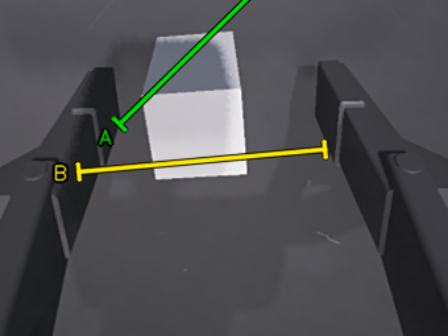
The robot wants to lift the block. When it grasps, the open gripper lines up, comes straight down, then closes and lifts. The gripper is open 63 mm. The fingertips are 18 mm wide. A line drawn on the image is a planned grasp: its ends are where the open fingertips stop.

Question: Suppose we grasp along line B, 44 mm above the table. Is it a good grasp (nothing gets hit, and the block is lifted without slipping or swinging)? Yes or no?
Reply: No
